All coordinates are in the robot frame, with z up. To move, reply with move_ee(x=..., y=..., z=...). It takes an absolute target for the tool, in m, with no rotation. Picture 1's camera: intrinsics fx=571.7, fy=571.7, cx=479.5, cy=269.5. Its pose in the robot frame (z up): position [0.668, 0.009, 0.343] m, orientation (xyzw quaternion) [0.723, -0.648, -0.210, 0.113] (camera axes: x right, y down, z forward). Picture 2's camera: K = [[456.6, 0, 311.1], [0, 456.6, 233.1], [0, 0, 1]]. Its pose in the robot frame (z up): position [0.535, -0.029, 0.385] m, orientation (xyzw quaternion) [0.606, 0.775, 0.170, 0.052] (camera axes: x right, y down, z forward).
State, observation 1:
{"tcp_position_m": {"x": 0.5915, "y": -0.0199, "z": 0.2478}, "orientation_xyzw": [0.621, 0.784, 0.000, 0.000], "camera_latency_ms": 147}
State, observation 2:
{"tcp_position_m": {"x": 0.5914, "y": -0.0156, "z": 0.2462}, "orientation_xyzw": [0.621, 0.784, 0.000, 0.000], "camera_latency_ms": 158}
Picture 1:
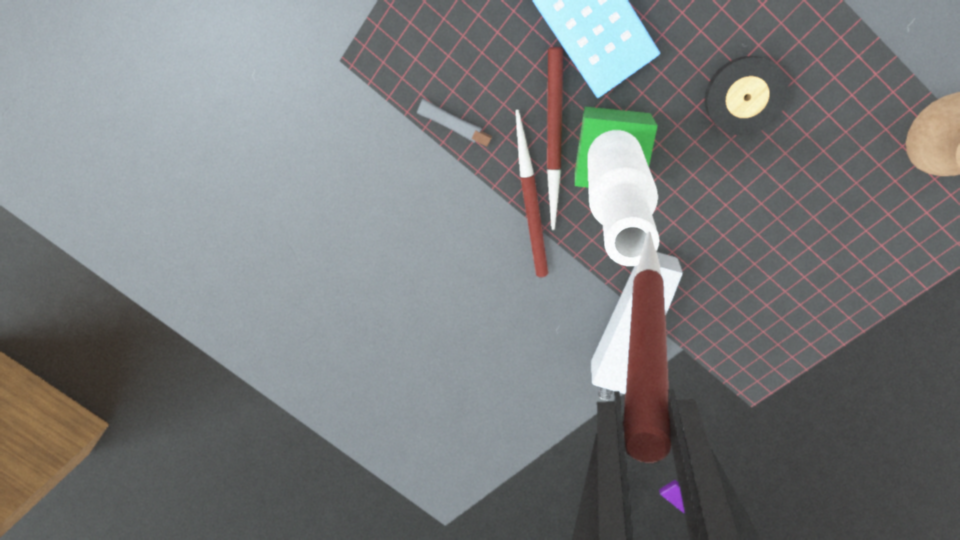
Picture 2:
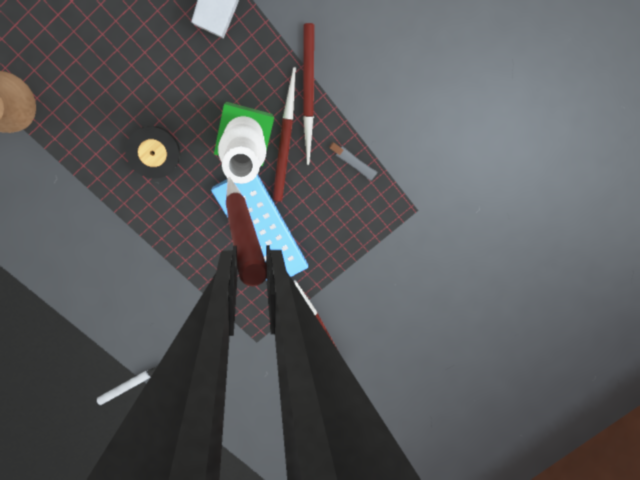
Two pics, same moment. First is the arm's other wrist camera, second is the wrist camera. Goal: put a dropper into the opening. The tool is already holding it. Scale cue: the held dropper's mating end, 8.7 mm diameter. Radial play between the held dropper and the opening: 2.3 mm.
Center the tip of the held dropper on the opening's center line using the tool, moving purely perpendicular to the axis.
move_ee(x=0.5844, y=-0.0110, z=0.2462)
